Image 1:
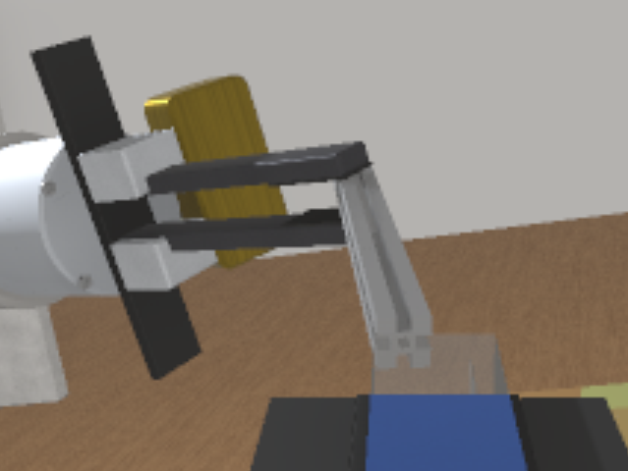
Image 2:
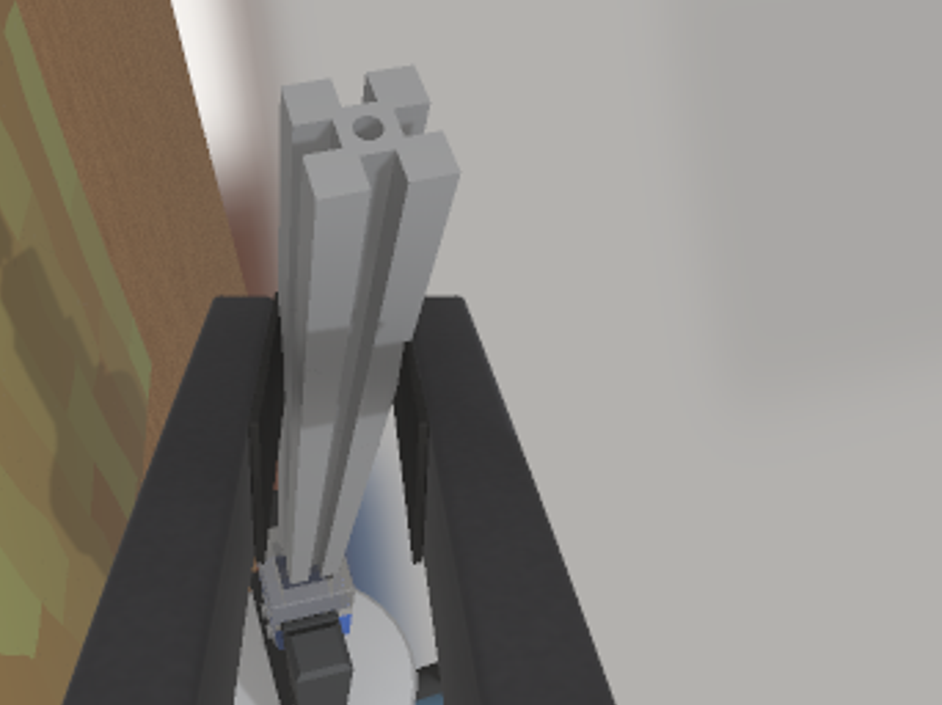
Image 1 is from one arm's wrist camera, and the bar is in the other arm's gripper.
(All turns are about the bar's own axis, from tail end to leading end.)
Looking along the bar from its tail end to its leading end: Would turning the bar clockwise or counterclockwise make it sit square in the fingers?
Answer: Clockwise
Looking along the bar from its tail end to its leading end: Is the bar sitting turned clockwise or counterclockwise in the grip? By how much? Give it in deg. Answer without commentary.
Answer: Counterclockwise, 15 degrees
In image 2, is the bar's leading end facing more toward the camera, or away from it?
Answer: Away
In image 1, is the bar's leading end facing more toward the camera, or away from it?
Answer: Toward
